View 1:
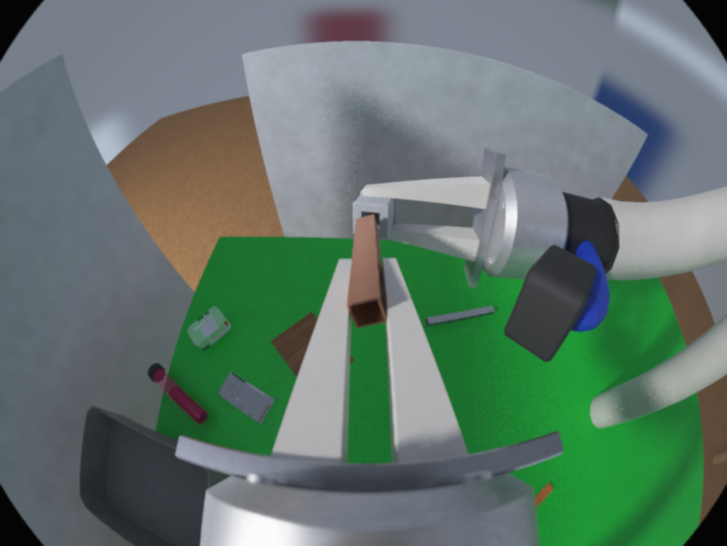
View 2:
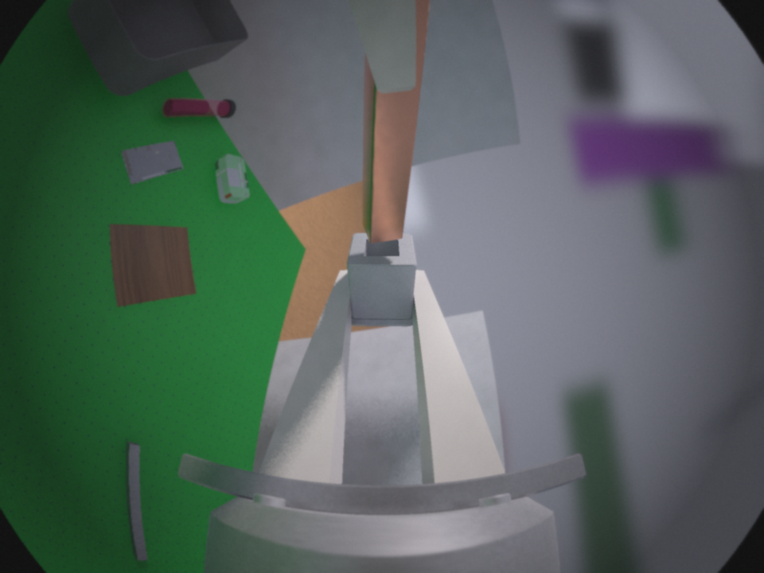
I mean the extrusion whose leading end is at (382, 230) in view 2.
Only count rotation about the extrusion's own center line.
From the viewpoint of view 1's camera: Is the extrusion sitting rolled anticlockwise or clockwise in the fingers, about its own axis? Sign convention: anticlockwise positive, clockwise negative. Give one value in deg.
16
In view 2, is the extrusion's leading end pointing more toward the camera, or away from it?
Away
